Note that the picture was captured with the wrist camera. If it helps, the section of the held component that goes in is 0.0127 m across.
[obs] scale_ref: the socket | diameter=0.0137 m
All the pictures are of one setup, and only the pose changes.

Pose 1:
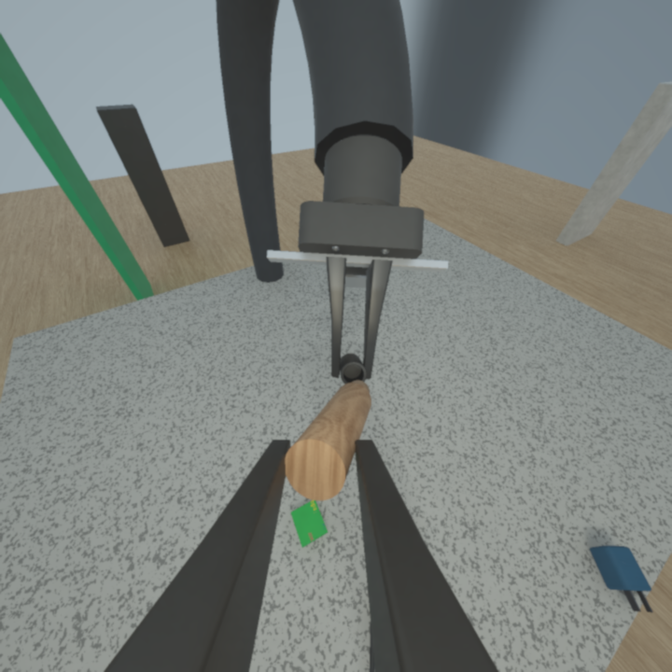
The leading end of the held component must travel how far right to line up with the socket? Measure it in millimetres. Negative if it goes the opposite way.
-0.5
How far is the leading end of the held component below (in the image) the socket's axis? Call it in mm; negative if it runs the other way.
1.8
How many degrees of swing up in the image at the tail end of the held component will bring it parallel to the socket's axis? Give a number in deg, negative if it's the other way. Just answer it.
0
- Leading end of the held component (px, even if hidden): (358, 391)
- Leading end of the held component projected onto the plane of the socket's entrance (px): (354, 377)
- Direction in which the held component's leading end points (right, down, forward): [0.25, -0.10, 0.96]

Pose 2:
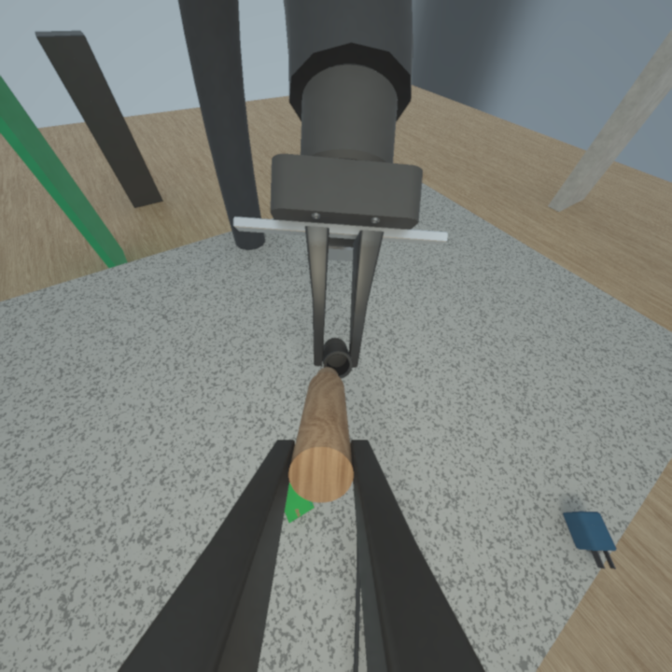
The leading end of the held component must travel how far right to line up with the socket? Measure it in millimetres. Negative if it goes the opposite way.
7.3
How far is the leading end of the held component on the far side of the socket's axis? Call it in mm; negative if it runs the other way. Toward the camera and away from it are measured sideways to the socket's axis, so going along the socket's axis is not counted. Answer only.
3.1
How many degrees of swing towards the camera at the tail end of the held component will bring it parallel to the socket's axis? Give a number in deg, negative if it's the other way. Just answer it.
0
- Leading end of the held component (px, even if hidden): (327, 377)
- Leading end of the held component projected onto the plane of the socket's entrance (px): (326, 371)
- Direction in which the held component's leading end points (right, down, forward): [-0.01, -0.21, 0.98]

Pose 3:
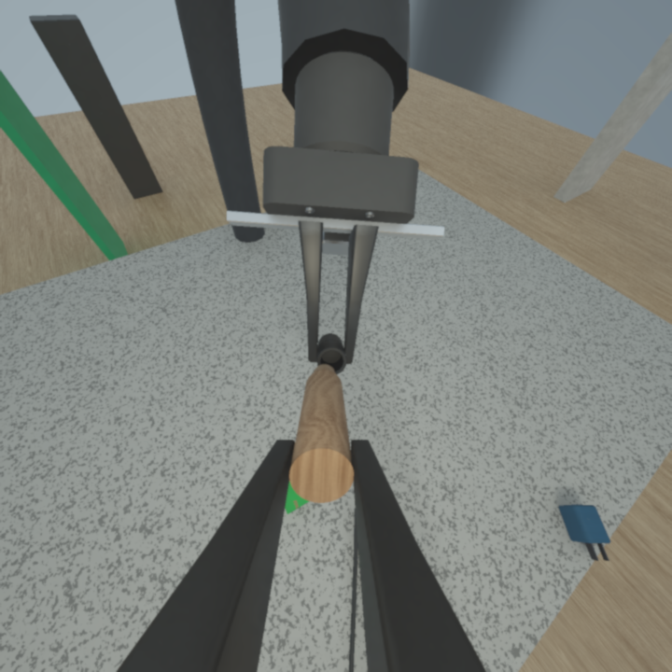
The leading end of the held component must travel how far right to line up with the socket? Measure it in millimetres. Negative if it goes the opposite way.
5.0
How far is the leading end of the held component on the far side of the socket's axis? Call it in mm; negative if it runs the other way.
3.8
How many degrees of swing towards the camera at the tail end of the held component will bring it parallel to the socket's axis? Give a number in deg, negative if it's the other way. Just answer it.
0
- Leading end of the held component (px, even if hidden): (324, 374)
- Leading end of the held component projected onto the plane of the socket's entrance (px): (324, 368)
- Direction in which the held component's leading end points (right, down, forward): [-0.03, -0.24, 0.97]

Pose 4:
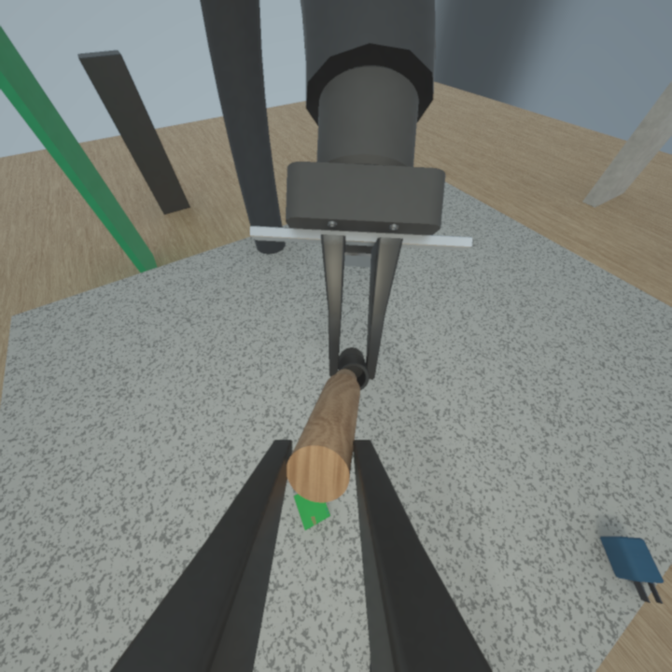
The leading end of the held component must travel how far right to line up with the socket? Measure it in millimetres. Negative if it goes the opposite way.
4.9
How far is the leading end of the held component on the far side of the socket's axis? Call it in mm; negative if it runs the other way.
-0.8
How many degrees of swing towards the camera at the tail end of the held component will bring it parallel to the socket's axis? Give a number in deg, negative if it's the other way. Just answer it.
-1
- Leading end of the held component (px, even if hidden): (345, 379)
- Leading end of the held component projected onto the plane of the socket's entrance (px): (345, 377)
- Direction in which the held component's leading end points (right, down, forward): [0.14, -0.19, 0.97]

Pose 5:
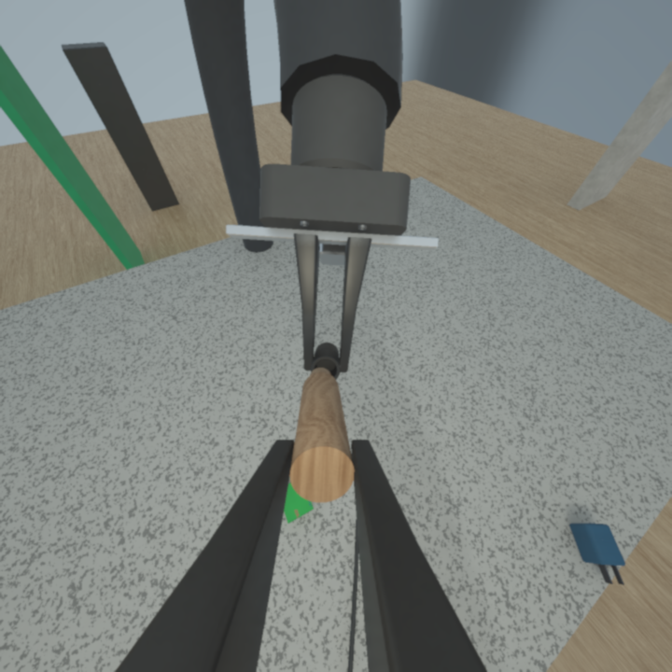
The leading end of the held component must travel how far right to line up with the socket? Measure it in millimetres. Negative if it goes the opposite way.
2.5
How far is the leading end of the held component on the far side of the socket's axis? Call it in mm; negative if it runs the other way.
0.6
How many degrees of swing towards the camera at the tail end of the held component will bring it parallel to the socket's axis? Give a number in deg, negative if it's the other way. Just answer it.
0
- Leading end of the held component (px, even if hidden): (320, 377)
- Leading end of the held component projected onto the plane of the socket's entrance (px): (321, 371)
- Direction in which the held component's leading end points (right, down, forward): [-0.06, -0.21, 0.98]

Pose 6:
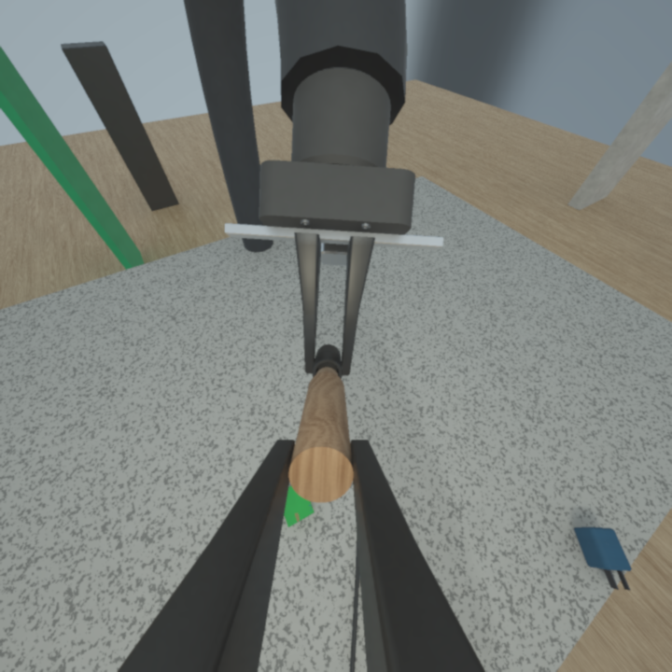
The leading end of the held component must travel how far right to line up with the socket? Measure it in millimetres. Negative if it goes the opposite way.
0.0
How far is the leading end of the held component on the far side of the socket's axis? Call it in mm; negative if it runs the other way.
0.0
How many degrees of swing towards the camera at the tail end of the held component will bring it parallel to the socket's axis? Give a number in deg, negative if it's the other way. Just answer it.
0
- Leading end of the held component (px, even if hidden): (327, 377)
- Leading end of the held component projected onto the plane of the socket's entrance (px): (327, 373)
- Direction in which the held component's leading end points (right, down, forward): [-0.01, -0.21, 0.98]

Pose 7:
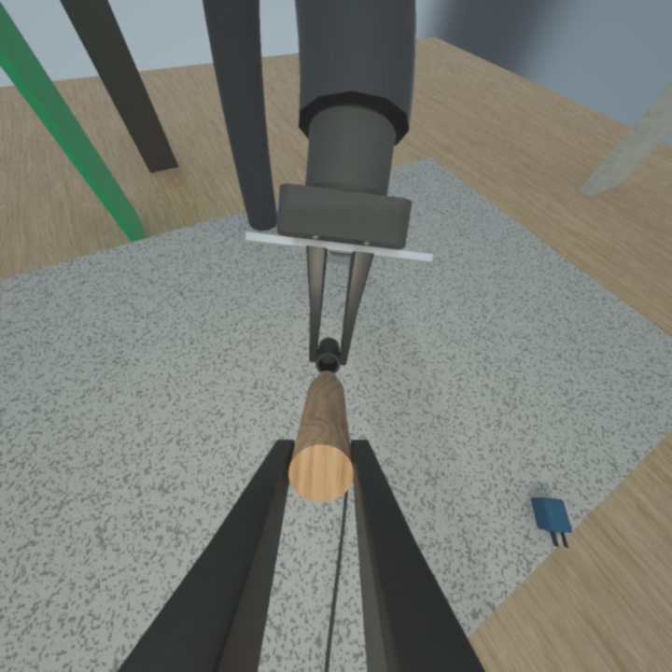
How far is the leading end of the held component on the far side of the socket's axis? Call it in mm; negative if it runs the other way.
-7.1
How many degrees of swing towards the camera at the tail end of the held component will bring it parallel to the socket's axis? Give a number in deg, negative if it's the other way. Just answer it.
-7
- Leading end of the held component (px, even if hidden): (326, 381)
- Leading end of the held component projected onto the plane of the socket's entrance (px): (328, 355)
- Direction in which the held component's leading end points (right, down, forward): [-0.01, -0.18, 0.98]
